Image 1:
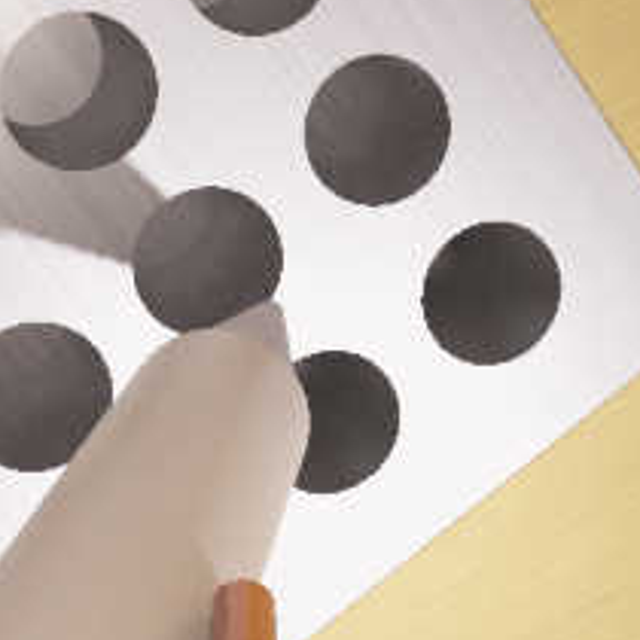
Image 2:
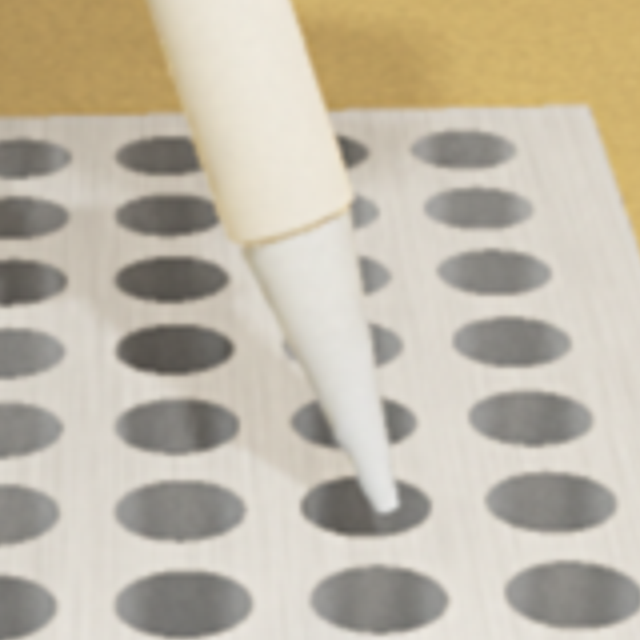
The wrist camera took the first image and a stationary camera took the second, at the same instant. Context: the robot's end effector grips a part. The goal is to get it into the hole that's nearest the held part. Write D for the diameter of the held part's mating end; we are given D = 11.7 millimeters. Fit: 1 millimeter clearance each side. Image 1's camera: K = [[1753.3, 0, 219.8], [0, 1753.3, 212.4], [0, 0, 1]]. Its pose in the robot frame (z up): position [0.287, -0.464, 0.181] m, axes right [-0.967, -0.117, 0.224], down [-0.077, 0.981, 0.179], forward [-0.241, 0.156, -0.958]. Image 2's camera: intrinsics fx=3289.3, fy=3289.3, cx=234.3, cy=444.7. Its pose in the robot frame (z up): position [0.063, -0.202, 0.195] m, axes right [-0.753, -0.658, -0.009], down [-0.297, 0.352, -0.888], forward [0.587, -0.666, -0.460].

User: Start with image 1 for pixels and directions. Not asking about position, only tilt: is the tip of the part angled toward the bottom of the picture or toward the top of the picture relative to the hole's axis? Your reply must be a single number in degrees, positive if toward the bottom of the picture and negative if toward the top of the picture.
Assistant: 0
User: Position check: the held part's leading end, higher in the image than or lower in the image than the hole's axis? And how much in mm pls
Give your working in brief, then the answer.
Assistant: Tip at (271, 312), hole at (208, 262)
Gap along the axis ≈ 3.1 mm
Pushed straight in, it lands at (262, 304)
Its miss has a component of 44.5 px toward the bottom of the picture
Scale that way ≈ 10.98 px/mm
Offset = 44.5 / 10.98 = 4.1 mm
Answer: Lower, 4.1 mm
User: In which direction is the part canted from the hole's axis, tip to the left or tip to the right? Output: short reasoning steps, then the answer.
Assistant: Tip at (271, 312)
50 mm back along its center line: (168, 511)
If it were straight, that would be at (480, 506)
The difference has a component of 296.1 px to the left
At about 16.03 px/mm, that's 296.1 / 16.03 = 18.5 mm
Its back end leans asin(18.5 / 50) = 22° that way, so its tip points to the right
Answer: Right
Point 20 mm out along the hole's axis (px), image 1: (264, 316)
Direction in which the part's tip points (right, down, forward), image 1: [0.15, -0.18, 0.97]
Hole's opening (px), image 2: (366, 506)
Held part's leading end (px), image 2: (386, 507)
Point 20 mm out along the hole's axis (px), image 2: (367, 331)
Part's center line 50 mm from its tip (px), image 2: (230, 39)
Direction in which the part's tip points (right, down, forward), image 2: [0.31, 0.92, 0.24]
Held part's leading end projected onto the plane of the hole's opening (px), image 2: (386, 534)
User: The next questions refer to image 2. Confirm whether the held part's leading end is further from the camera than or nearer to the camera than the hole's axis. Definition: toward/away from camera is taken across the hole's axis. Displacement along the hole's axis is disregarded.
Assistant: Nearer
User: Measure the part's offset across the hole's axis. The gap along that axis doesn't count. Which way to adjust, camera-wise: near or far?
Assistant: Far.
